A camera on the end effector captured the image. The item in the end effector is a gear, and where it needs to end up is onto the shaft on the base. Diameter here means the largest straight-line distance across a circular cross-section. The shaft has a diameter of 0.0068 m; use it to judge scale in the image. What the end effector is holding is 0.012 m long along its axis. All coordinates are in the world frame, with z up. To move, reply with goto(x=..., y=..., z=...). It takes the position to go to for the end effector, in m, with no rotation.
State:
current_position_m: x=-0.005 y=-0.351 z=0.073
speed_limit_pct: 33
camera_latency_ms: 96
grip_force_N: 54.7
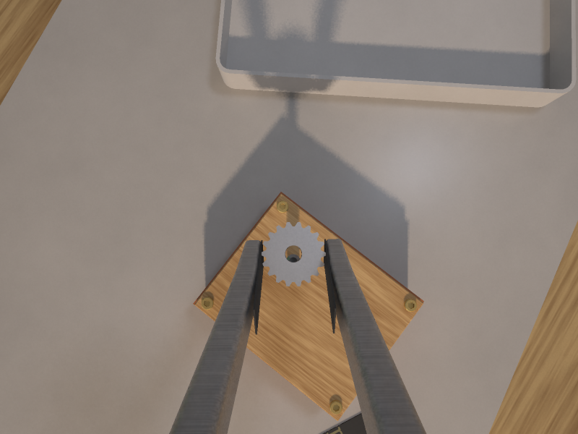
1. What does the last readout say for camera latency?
96 ms
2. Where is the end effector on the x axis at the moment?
-0.005
